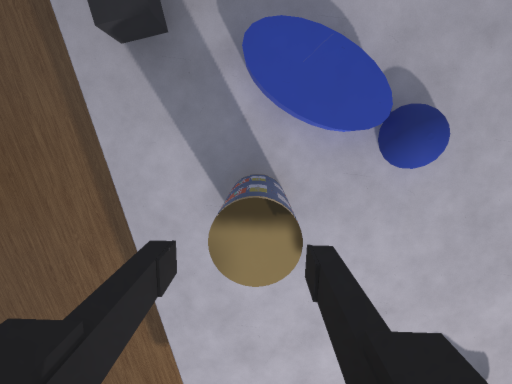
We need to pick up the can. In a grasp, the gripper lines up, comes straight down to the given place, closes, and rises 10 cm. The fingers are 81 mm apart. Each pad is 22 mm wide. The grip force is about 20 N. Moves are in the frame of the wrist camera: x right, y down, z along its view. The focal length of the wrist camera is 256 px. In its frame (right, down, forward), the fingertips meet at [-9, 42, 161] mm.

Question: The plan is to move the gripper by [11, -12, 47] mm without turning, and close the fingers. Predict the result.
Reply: It's held firmly, and lifts cleanly.

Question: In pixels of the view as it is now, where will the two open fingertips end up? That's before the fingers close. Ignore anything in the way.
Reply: [208, 227] and [308, 230]

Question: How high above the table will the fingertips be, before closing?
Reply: 92 mm
